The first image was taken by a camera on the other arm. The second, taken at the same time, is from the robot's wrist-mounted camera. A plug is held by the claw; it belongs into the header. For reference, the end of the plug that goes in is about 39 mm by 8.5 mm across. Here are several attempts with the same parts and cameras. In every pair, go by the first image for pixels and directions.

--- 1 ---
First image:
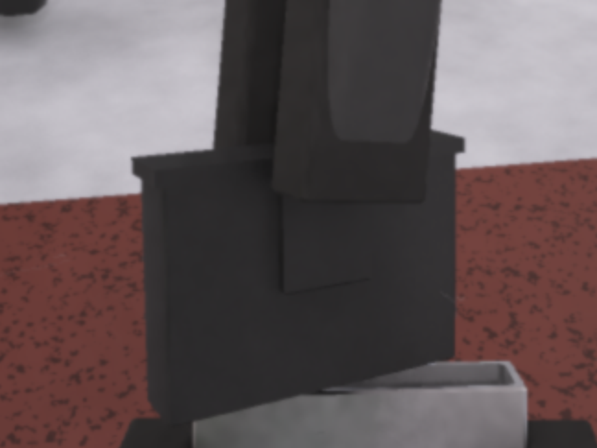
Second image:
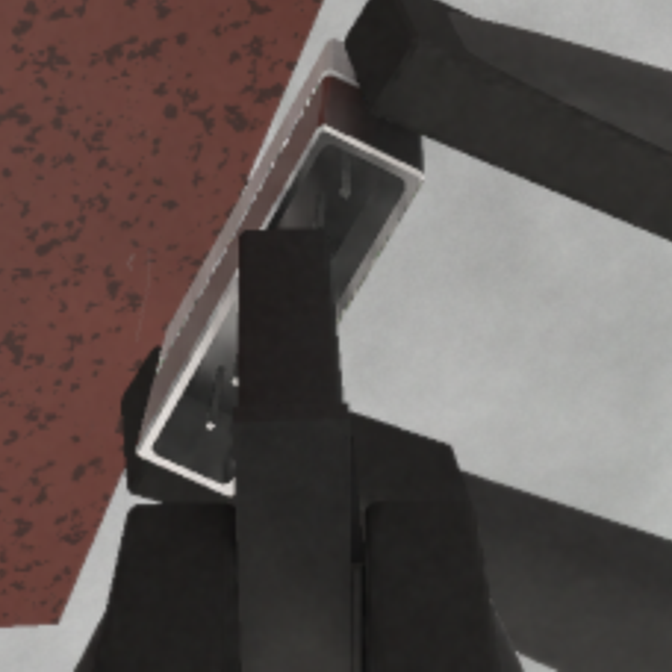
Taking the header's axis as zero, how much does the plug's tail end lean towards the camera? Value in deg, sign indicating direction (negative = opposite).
6
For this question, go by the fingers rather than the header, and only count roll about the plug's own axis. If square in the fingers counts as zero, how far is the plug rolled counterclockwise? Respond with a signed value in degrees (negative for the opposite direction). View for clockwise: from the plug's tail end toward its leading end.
0
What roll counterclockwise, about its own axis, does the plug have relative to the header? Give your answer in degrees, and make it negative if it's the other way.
28
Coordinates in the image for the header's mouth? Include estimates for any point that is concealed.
(359, 376)
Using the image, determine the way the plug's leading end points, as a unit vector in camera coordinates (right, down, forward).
[0.00, 0.99, 0.11]

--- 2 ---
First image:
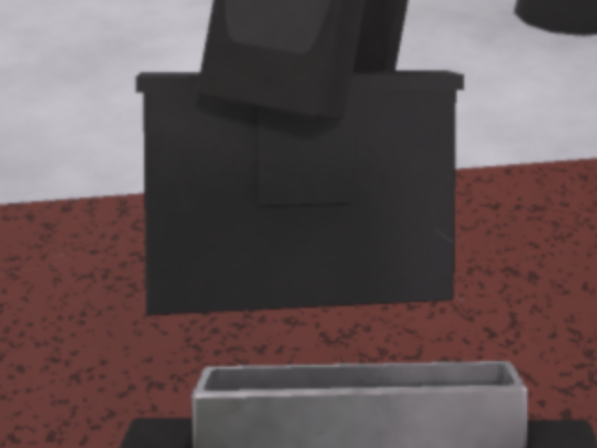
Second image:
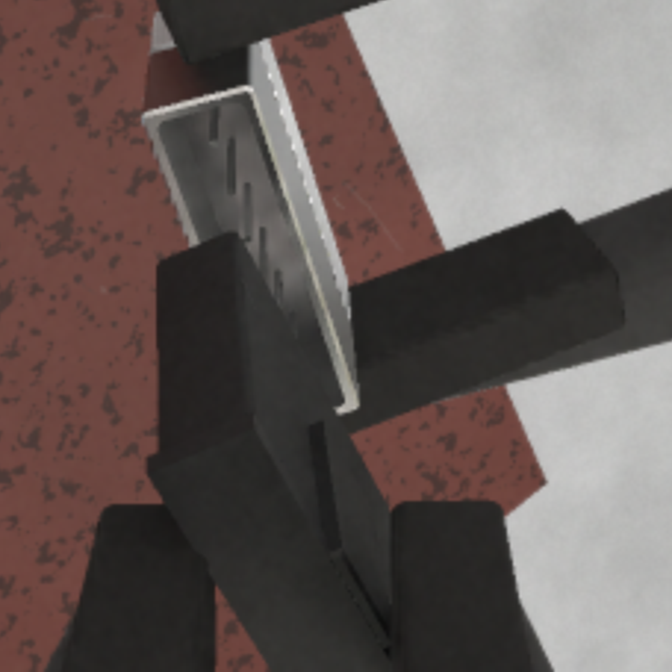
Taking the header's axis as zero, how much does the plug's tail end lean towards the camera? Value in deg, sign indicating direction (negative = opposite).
4
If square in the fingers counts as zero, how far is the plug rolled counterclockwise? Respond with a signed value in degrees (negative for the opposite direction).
23
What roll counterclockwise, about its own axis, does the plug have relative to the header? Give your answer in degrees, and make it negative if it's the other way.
8
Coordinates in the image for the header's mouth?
(359, 376)
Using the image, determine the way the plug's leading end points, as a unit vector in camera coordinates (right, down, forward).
[-0.01, 1.00, 0.07]

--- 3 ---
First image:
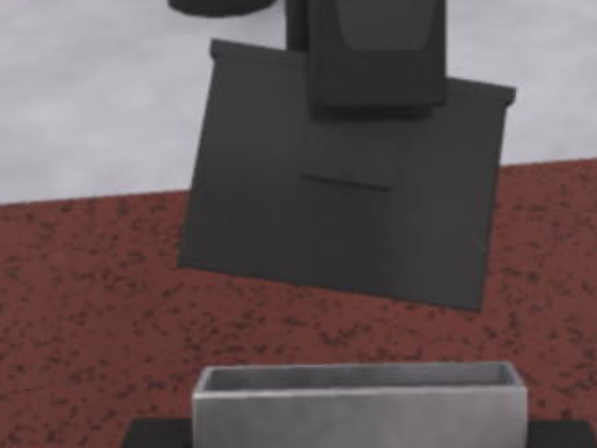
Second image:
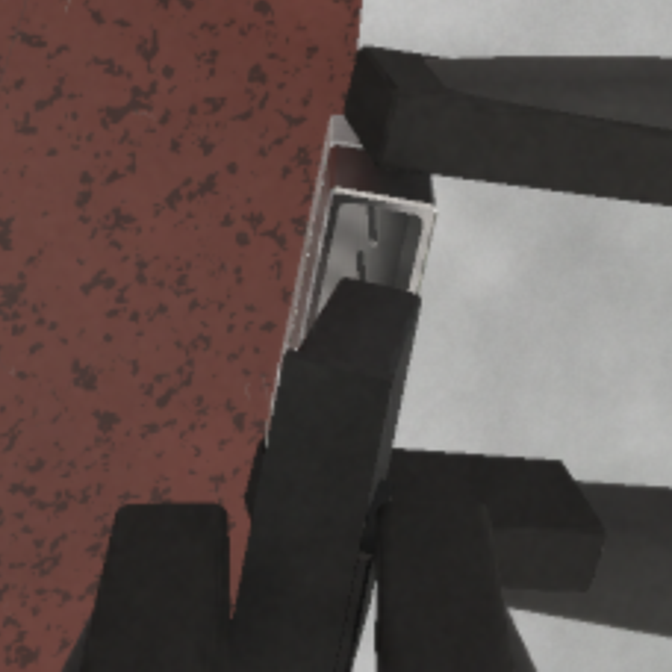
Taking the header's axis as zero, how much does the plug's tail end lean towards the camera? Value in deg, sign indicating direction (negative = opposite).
-11
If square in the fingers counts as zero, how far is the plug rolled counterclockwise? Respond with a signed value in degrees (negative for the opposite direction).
-11
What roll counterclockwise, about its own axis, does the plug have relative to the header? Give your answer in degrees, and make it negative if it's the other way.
1
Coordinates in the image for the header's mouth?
(359, 376)
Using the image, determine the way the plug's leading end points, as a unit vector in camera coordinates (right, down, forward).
[-0.15, 0.97, -0.19]
